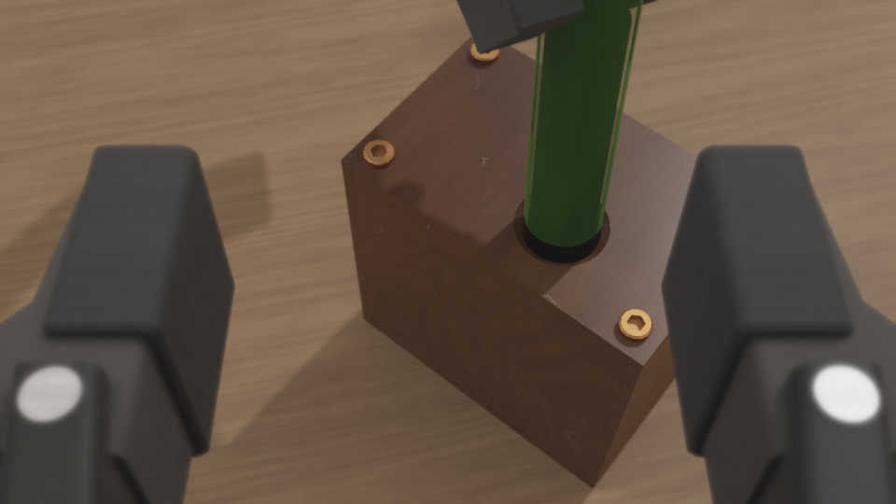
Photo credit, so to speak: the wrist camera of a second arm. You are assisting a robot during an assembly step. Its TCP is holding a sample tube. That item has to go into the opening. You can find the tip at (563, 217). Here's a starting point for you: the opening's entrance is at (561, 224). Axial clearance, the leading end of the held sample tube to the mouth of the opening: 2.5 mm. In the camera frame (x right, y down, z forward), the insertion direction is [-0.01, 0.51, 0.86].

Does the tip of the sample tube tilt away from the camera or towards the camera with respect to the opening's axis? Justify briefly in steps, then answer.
Tip at (563, 217)
50 mm back along its center line: (588, 22)
If it were straight, that would be at (597, 36)
The difference has a component of 12.7 px away from the camera
At about 4.92 px/mm, that's 12.7 / 4.92 = 2.6 mm
Its top leans asin(2.6 / 50) = 3° that way, so its tip points towards the camera
Final answer: Towards

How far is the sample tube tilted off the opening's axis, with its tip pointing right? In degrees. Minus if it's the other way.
2

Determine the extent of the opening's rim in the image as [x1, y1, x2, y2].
[521, 191, 602, 259]

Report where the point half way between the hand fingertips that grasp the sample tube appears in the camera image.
(606, 11)

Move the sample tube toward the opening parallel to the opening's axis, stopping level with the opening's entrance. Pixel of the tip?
(561, 224)

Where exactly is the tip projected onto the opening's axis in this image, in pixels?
(563, 217)
